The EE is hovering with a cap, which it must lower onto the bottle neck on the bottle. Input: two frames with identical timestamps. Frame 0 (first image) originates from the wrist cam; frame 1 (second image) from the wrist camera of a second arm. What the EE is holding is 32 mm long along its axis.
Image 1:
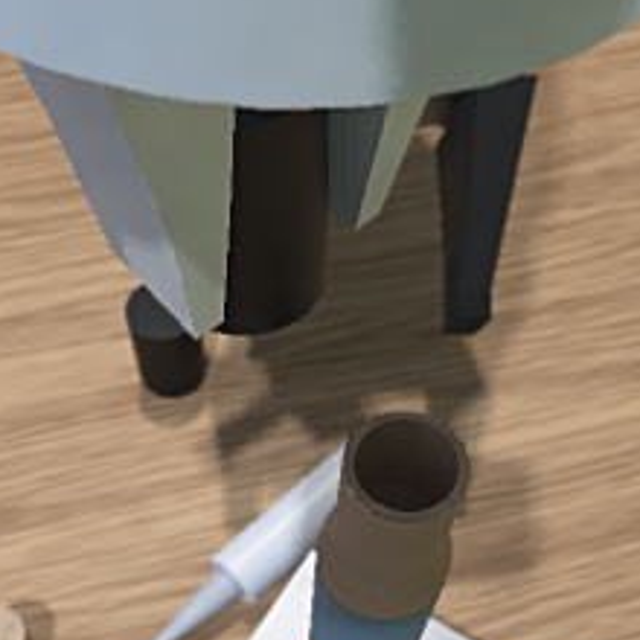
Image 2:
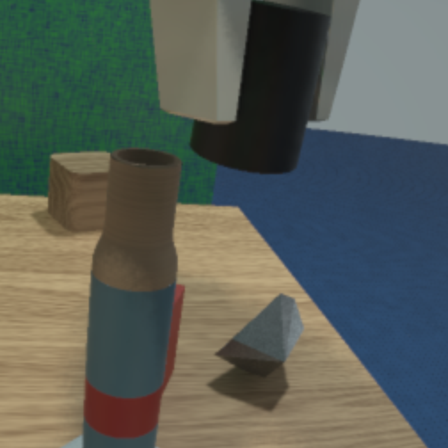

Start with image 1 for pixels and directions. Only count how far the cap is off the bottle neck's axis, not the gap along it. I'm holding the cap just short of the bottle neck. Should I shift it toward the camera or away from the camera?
I should shift it toward the camera.

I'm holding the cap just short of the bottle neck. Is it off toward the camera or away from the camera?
It's off away from the camera.

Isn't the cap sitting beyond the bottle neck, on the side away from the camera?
Yes

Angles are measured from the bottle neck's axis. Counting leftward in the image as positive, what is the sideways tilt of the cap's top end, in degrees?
2.9°

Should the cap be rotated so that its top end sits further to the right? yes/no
yes

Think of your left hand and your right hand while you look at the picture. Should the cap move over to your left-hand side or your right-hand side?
It should move over to the right-hand side.

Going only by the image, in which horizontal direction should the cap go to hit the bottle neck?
Rightward

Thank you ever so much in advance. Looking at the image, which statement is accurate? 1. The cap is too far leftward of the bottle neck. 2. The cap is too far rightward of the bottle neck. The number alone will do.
1

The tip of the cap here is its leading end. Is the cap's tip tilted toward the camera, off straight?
Yes.
